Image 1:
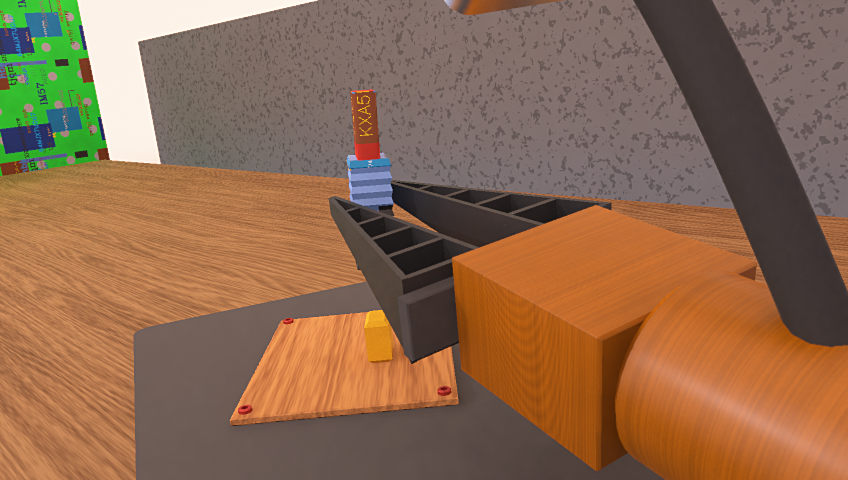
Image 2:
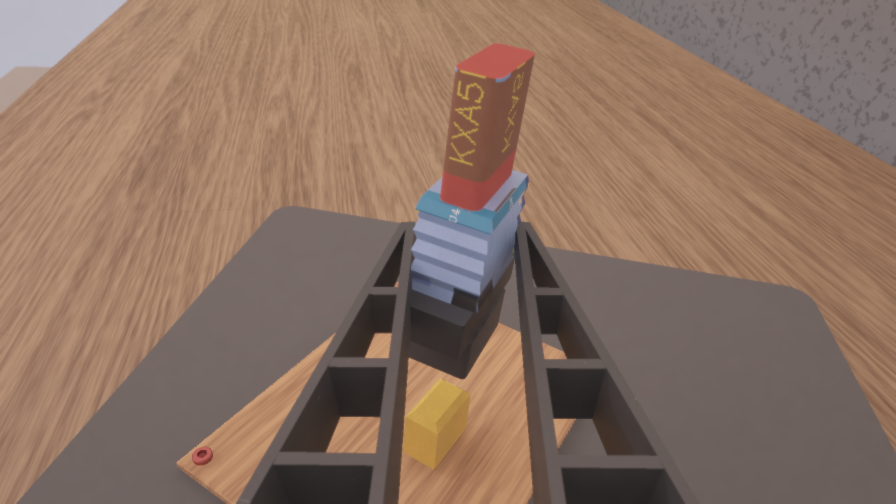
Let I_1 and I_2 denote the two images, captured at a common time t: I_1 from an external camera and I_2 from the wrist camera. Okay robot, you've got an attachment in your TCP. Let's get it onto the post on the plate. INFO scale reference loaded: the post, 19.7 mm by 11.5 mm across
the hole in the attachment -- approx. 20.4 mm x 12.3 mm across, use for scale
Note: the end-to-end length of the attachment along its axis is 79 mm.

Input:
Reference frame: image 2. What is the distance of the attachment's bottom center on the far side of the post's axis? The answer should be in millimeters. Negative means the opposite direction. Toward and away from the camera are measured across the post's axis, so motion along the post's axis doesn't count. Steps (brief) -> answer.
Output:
Image 2: bottom at x=452, y=338, post at x=439, y=400
Image 1: bottom at x=375, y=261, post at x=376, y=315
Let g be the gap along the axis, d the offset away from image 2's camera, and s the offset to the right in image 2
s ≈ 2.0 mm
In image 2 it looks 17.2 mm out along the axis: 0.67 g + 0.74 d - 0.01 s = 17.2
In image 1 it looks 25.4 mm out along the axis: 0.94 g + 0.31 d + 0.13 s = 25.4
Solving: g = 27.2 mm, d = -1.3 mm
Answer: -1.3
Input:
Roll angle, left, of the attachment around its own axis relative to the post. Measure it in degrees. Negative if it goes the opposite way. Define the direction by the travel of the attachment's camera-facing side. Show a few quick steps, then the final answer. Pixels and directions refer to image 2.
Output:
Across its bottom, its midline runs from x=423, y=327 to x=482, y=350
Matched to the post, that would run from x=425, y=324 to x=480, y=353
So it's rolled about 8° right
Answer: -8
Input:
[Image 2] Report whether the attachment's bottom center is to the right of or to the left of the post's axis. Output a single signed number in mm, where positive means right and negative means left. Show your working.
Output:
Bottom at x=452, y=338, post at x=439, y=400
Gap along the axis ≈ 27.0 mm
Pushed straight on, it lands at x=445, y=404
Its miss has a component of 6.7 px right
Scale that way ≈ 3.25 px/mm
Offset = 6.7 / 3.25 = 2.1 mm
Answer: 2.1
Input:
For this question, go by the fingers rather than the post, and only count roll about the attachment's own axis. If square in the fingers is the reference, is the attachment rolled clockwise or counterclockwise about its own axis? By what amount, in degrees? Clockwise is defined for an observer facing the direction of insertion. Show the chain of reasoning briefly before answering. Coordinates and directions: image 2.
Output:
Across its bottom, its midline runs from x=423, y=327 to x=482, y=350
Square in the fingers, that would run from x=420, y=335 to x=485, y=341
So it's rolled about 23° clockwise
Answer: 23 degrees clockwise
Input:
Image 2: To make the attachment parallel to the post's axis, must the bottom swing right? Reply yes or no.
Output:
Yes
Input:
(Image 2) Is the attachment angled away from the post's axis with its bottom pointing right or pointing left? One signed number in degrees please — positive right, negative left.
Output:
-2
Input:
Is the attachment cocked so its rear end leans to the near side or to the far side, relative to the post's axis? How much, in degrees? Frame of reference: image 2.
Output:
1 degree to the near side
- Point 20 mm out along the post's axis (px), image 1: x=372, y=275
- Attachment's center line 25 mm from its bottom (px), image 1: x=371, y=209
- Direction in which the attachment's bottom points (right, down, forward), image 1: [0.06, 0.97, 0.23]
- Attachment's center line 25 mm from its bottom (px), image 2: x=464, y=267
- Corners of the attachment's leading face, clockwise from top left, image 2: x=442, y=301, x=499, y=323, x=464, y=381, x=401, y=355
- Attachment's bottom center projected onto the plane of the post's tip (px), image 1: x=381, y=315
